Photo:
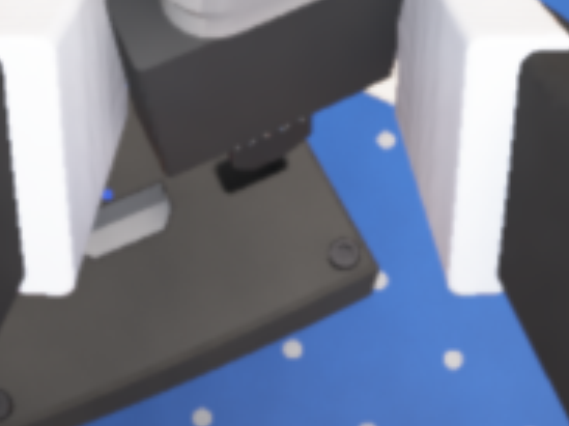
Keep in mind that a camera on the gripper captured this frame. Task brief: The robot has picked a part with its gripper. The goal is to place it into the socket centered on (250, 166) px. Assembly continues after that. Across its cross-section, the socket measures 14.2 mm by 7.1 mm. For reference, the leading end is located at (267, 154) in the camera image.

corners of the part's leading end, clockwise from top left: (245, 155), (281, 139), (289, 153), (252, 170)
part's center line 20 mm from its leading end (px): (265, 95)
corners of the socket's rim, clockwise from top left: (212, 166), (274, 138), (289, 166), (227, 194)
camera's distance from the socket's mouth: 20.5 cm
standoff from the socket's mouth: 53 mm
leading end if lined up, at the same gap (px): (241, 39)
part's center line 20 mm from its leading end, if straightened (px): (265, 95)
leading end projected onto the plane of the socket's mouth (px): (270, 257)

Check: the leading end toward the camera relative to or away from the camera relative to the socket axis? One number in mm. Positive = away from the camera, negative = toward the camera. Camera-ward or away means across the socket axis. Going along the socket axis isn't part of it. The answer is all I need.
-20

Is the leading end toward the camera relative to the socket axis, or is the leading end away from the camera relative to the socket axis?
toward

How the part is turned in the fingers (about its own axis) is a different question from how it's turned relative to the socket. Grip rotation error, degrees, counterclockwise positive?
+26°

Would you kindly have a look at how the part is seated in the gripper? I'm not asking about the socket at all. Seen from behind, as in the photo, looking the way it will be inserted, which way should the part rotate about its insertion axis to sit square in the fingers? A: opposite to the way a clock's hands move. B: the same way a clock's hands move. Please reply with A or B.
B

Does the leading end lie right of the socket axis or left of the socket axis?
right

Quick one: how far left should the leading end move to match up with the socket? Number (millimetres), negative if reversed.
3

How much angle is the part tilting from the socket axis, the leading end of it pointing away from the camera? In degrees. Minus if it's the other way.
0

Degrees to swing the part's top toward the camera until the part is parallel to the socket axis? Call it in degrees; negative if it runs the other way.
0
